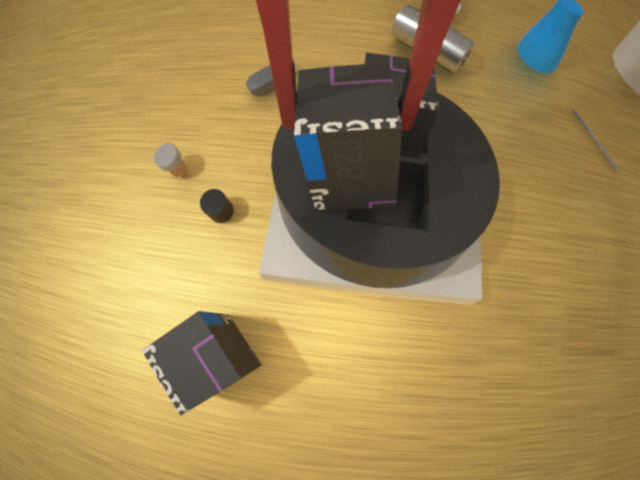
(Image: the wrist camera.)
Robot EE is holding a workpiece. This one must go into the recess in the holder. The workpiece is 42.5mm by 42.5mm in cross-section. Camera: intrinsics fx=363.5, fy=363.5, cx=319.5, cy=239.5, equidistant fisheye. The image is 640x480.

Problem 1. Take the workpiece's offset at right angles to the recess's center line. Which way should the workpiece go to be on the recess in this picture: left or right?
right
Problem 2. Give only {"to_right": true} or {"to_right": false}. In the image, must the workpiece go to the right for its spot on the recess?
{"to_right": true}
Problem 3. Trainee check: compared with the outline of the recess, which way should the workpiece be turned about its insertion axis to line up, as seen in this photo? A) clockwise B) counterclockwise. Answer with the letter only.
A
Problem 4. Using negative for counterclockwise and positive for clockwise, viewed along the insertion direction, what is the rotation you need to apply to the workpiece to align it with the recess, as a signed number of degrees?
+7°
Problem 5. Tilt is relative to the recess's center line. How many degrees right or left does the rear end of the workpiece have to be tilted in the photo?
8° right.
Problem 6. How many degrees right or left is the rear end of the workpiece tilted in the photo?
8° left.
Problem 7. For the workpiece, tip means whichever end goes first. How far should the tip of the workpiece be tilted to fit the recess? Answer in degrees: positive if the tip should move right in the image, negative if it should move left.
-8°
